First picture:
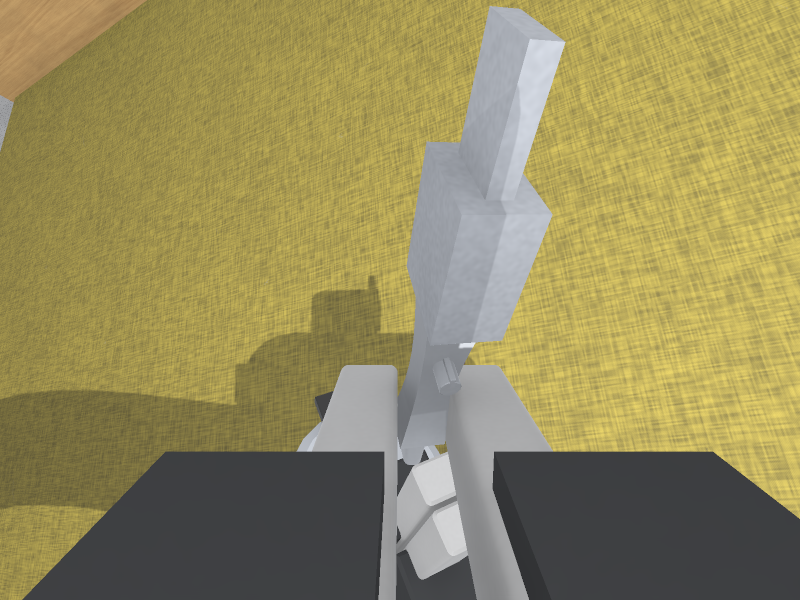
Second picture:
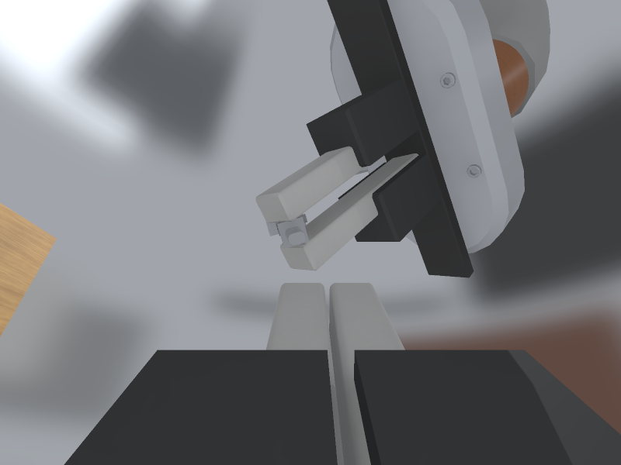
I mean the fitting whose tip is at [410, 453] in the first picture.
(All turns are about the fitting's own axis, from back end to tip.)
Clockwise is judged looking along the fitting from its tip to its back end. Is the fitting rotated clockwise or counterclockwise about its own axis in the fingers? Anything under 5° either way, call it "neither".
Clockwise
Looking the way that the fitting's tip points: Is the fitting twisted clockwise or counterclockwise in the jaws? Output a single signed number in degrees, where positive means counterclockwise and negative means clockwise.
+10.5
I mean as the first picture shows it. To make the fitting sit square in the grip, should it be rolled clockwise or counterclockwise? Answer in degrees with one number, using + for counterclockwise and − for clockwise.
-10.5
